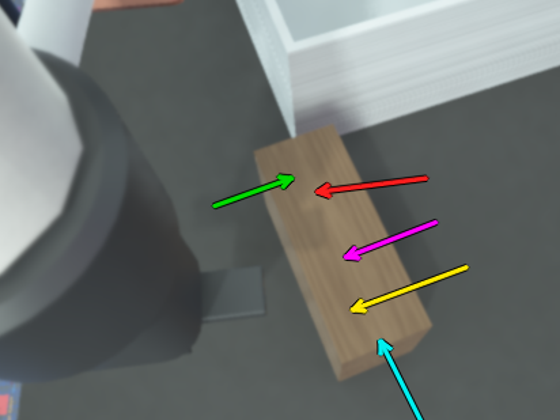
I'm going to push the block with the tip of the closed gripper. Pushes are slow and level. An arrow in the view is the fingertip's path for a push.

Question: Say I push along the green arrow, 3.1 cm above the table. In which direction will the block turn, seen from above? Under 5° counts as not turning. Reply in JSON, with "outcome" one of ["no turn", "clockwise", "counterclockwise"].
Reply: {"outcome": "clockwise"}

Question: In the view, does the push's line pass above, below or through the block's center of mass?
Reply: Above it
